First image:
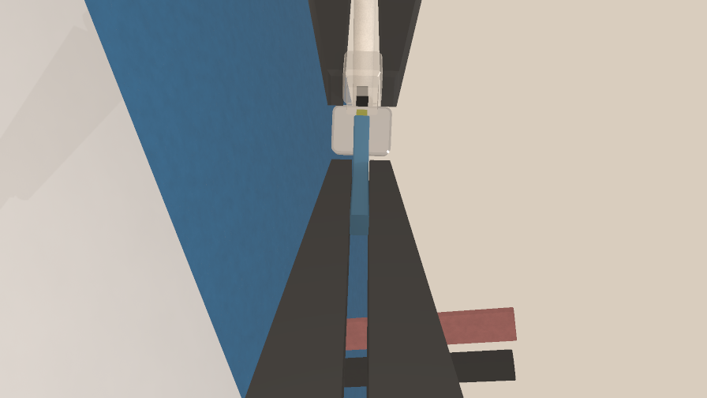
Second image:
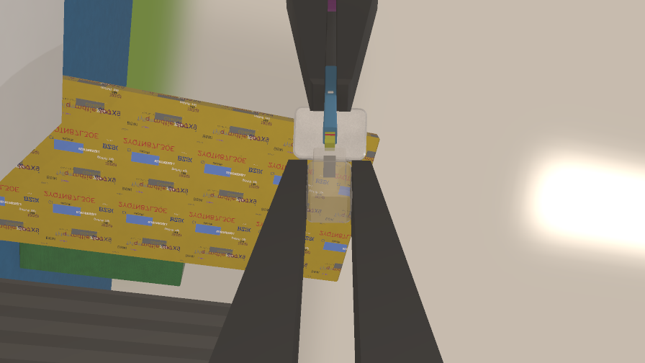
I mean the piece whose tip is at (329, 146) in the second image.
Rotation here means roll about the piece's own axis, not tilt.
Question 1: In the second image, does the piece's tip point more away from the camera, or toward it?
toward
